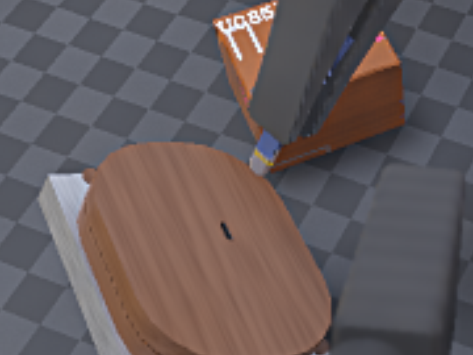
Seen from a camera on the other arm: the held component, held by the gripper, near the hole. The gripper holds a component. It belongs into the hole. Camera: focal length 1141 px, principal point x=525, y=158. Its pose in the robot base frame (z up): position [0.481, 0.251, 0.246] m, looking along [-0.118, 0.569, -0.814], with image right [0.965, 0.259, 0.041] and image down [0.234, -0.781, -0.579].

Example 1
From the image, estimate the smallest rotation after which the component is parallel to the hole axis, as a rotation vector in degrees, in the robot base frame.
[0, 0, 0]
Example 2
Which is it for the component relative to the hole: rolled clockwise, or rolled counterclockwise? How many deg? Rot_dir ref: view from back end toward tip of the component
Unclear from this view: somewhere between 0° and 40° counterclockwise. A closer look or another angle would help.
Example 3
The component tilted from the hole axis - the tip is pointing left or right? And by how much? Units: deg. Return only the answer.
0°
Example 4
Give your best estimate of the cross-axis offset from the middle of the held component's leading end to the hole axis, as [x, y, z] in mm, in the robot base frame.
[1.0, -1.1, 0.1]
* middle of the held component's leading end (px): x=254, y=171
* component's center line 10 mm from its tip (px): x=273, y=138
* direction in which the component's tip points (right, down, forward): [-0.51, 0.70, 0.51]
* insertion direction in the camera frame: [-0.51, 0.70, 0.51]
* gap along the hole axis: 17.8 mm
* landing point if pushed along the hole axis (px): x=223, y=226
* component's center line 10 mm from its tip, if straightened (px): x=273, y=138
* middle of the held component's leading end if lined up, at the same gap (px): x=257, y=176
